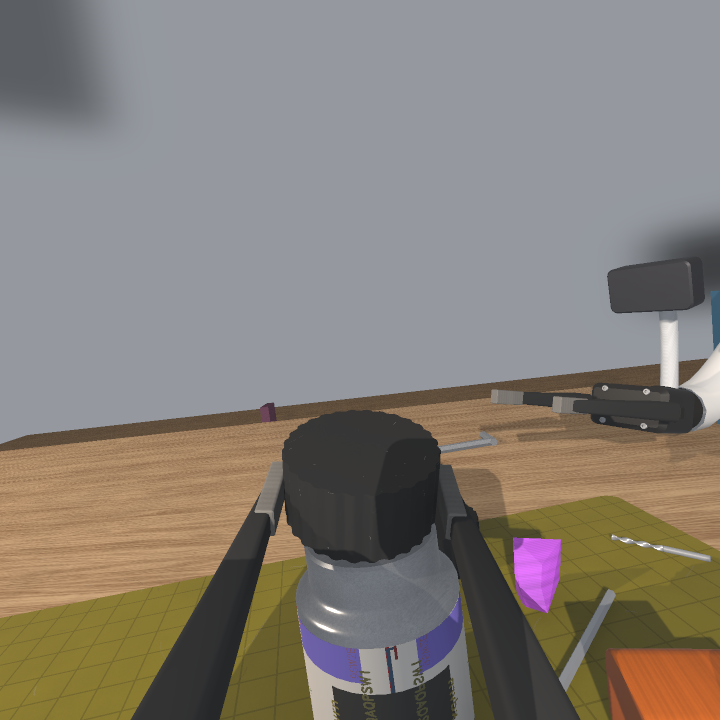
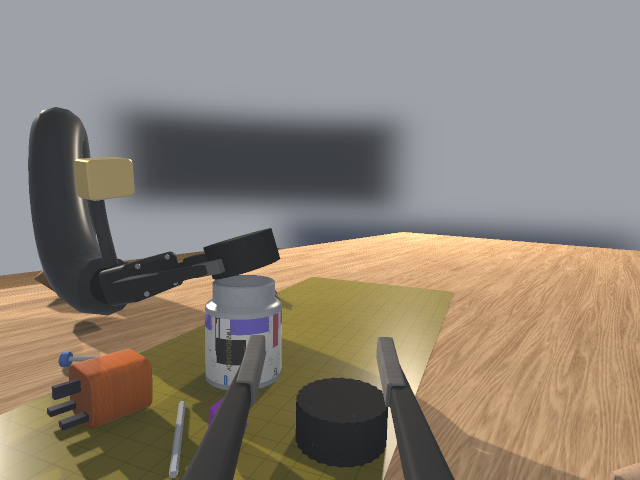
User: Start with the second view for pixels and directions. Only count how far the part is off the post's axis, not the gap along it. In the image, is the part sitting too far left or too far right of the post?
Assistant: Right
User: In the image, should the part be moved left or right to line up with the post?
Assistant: Left
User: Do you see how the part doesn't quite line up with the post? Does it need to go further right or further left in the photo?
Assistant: It needs to go further left.
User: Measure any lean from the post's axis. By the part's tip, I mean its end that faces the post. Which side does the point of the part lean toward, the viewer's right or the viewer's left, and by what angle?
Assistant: The viewer's right, 17°
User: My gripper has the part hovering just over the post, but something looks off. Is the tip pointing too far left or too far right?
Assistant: Too far right.
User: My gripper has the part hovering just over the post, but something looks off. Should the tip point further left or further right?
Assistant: Further left.
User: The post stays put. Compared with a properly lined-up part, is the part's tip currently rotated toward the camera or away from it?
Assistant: The tip is rotated 4° toward the camera.
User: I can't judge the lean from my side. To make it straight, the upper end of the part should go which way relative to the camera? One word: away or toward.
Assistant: toward
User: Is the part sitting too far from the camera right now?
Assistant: Yes
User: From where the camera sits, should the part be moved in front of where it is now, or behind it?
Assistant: in front
